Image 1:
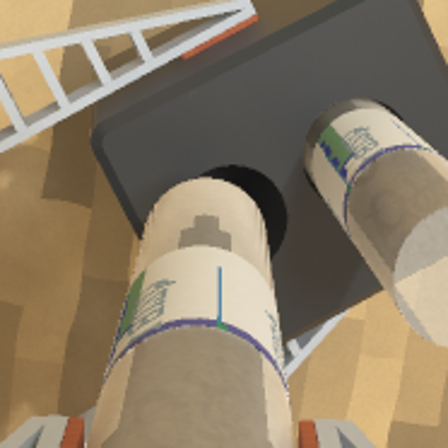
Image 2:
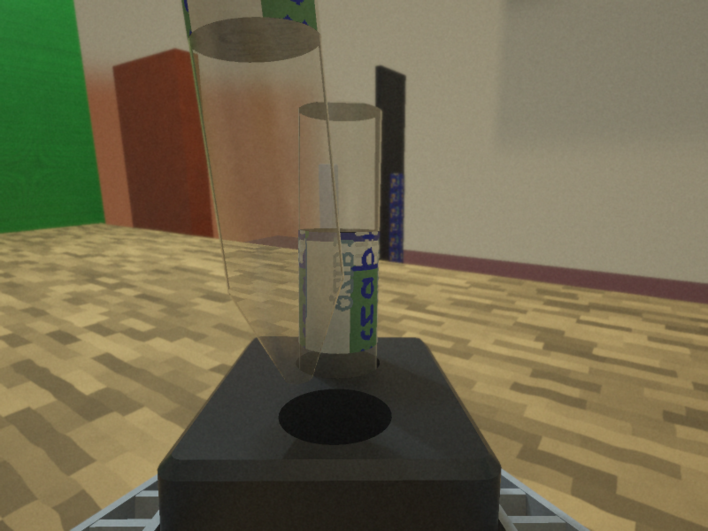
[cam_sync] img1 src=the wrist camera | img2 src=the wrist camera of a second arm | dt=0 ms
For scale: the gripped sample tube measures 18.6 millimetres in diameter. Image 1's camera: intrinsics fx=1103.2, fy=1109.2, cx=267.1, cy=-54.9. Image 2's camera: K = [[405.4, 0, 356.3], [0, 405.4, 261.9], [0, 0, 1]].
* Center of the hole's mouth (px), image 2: (335, 413)
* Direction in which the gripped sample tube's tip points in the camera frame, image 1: [-0.04, -0.02, 1.00]
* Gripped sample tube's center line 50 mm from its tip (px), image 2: (259, 61)
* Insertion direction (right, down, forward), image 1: [-0.15, -0.08, 0.99]
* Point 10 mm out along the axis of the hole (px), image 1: (237, 241)
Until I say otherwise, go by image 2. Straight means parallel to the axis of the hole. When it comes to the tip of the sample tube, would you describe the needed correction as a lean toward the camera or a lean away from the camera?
Toward
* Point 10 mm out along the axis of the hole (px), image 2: (335, 359)
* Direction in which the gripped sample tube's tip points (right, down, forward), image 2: [0.09, 0.98, 0.20]
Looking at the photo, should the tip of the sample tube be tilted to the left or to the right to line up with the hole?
To the left.
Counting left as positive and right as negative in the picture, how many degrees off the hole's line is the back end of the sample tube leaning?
6°
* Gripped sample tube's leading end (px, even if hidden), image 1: (207, 211)
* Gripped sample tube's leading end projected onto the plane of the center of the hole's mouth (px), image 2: (299, 419)
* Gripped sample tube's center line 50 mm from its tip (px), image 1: (200, 317)
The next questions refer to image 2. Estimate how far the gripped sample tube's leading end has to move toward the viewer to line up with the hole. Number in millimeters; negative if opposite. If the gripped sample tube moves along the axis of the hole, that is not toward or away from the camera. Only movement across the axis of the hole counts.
-2.0
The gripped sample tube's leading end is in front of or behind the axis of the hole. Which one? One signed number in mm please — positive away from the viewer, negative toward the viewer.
-2.0
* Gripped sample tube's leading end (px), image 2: (299, 377)
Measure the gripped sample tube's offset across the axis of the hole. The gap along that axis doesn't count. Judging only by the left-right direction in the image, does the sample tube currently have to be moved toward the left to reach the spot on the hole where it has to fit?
No
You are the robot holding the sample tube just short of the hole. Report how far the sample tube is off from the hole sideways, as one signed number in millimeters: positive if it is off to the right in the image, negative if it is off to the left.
-6.3 mm
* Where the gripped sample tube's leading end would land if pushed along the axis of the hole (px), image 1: (202, 197)
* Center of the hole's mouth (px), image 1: (230, 221)
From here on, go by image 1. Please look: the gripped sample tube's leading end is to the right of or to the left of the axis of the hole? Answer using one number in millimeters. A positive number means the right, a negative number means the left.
-3.2
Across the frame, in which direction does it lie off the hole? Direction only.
left
